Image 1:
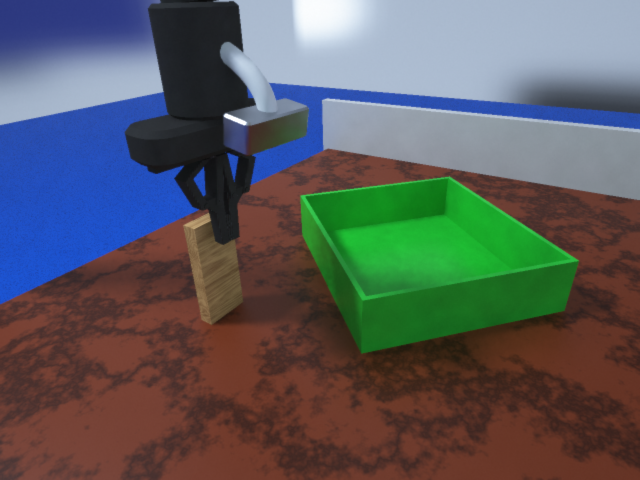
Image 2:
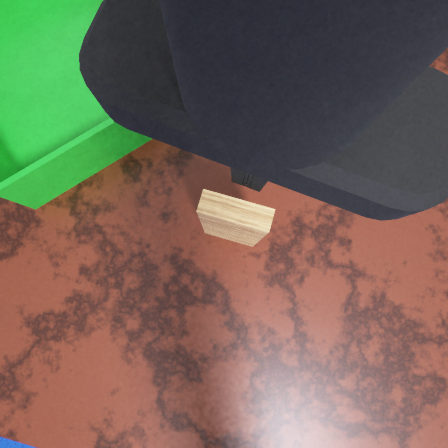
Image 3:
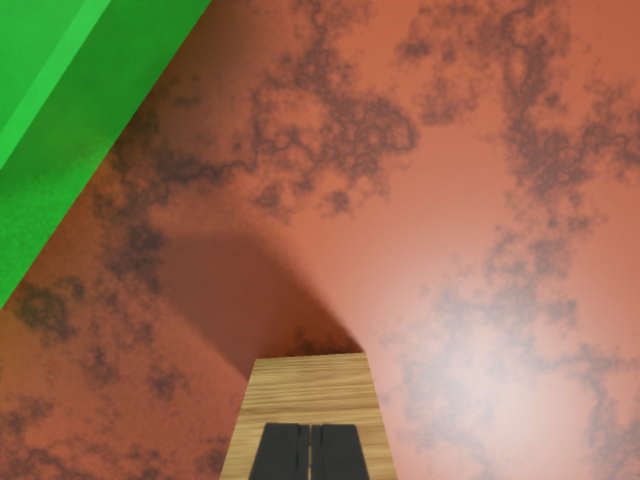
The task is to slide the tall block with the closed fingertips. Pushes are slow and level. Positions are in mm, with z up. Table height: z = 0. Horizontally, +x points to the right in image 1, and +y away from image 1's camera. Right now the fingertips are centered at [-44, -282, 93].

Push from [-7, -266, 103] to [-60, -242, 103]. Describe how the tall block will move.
It starts to tip over.
